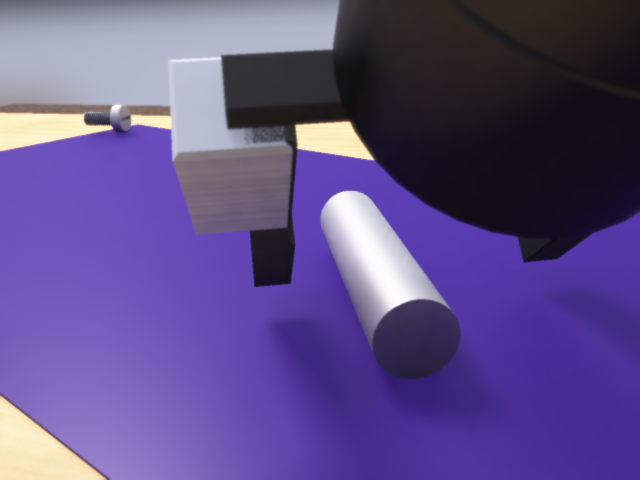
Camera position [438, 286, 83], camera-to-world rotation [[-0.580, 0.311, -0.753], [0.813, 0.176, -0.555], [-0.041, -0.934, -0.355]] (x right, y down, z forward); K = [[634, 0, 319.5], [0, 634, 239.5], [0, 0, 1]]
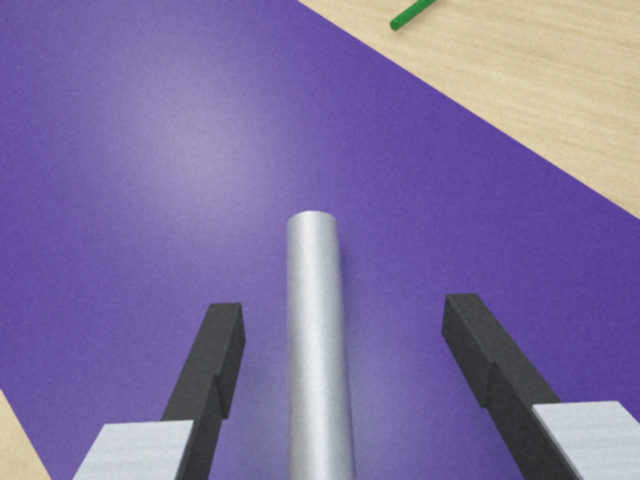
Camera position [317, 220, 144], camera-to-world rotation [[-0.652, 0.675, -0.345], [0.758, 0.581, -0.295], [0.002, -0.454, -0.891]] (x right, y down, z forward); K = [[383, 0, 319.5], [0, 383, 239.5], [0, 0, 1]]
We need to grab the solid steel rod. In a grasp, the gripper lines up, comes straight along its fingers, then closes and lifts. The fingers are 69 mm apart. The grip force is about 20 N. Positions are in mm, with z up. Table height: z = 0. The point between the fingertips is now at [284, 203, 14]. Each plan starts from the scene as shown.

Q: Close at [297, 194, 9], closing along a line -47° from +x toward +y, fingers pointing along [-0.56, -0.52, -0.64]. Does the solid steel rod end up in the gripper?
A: Yes

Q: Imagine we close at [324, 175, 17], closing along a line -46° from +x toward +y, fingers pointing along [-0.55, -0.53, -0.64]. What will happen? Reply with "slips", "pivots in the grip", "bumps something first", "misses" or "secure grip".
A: bumps something first

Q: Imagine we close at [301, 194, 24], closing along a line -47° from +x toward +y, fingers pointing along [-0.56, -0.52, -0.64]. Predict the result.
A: It slips out as the fingers close.
